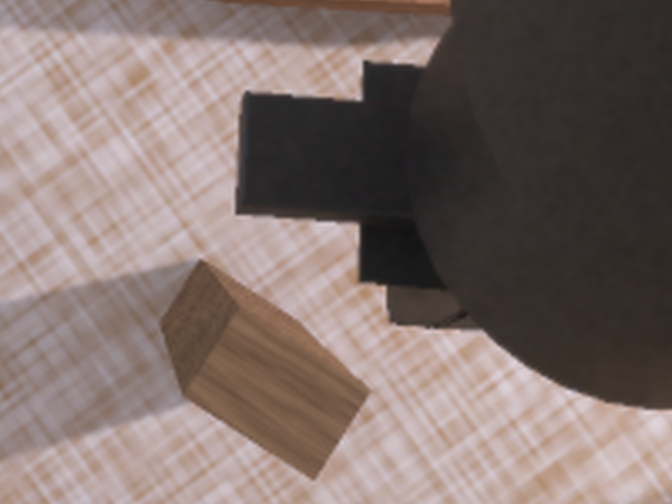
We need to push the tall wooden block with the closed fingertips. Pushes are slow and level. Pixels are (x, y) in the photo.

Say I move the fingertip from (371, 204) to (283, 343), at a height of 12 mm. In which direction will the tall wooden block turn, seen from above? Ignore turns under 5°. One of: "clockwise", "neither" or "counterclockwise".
clockwise
